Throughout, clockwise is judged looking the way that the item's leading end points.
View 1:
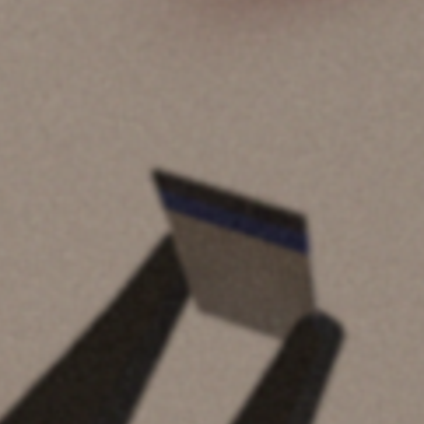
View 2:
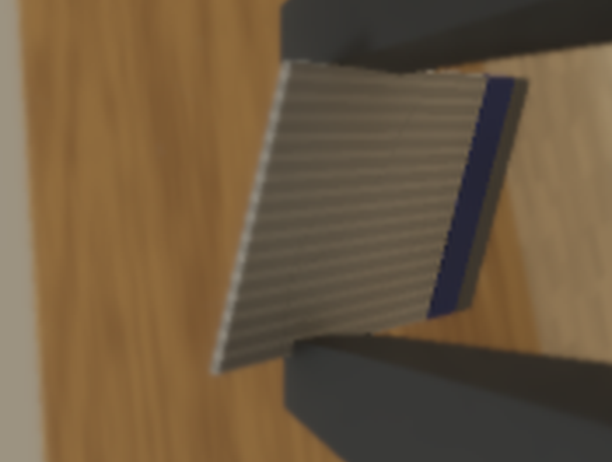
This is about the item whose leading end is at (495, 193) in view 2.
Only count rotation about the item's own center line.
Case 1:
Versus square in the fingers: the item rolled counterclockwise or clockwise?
clockwise
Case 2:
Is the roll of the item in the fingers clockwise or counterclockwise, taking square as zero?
clockwise
